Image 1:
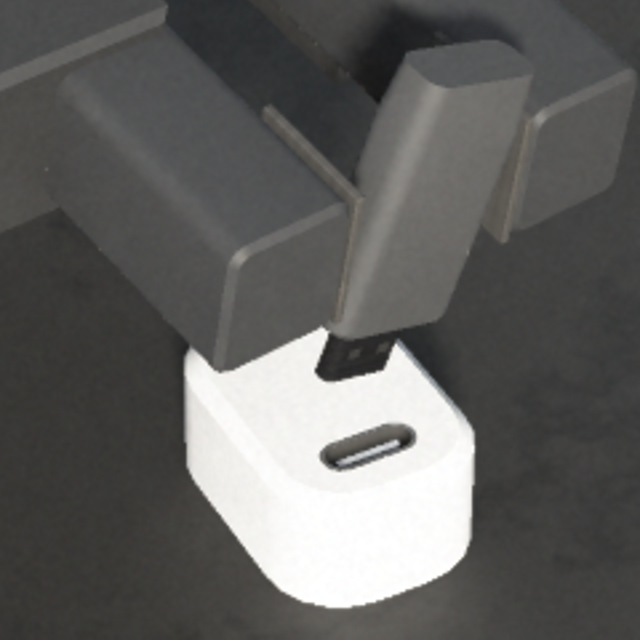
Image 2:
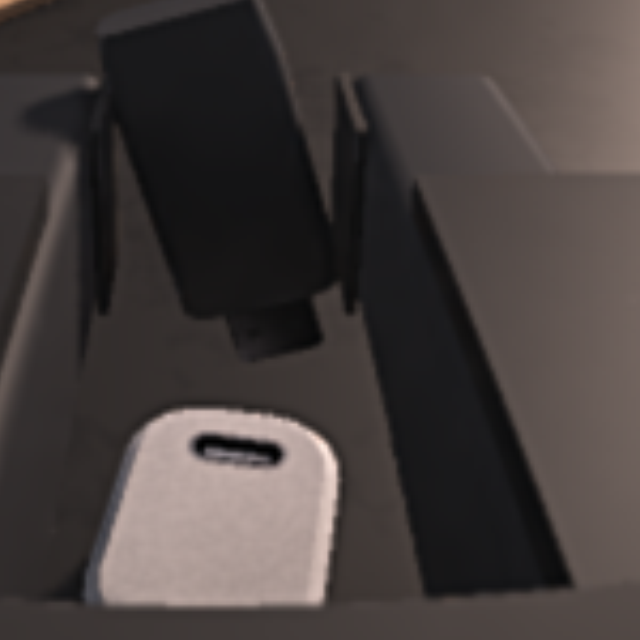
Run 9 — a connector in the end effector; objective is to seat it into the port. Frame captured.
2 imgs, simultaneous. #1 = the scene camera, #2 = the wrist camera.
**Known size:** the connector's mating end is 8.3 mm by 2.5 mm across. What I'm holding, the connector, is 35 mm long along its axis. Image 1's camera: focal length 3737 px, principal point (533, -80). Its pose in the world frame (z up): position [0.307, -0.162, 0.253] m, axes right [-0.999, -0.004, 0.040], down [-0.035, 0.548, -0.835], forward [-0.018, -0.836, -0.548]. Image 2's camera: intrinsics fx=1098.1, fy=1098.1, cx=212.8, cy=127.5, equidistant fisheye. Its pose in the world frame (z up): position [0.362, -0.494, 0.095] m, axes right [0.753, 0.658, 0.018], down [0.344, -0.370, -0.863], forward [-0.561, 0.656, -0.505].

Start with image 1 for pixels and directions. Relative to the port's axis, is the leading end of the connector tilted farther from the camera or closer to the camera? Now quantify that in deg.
6° closer

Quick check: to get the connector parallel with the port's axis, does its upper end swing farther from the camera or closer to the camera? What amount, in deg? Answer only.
6° closer

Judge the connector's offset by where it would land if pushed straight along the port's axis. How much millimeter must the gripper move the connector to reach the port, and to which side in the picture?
1.9 mm to the right

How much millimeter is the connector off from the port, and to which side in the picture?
1.9 mm to the left

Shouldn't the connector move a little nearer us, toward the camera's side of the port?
No

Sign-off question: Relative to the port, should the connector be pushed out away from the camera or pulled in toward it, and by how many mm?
Out away from the camera, 3.5 mm

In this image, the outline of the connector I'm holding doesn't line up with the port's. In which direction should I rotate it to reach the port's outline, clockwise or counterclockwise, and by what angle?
Clockwise, 10°.

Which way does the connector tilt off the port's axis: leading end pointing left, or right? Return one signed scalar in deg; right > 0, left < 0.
-17

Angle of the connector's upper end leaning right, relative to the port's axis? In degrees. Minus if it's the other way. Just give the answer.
17
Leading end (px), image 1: (349, 370)
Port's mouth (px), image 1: (368, 446)
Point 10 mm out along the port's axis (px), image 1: (370, 366)
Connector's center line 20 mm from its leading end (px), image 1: (417, 197)
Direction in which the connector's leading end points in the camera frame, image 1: [-0.33, 0.84, 0.42]
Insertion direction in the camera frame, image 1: [-0.04, 0.84, 0.55]
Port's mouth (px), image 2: (238, 450)
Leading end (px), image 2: (281, 349)
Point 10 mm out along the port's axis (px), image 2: (241, 378)
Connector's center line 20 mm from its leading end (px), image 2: (224, 165)
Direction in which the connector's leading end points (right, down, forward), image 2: [0.28, 0.88, 0.39]
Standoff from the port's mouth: 12.4 mm
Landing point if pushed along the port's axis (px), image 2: (274, 439)
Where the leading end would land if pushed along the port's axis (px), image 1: (347, 471)
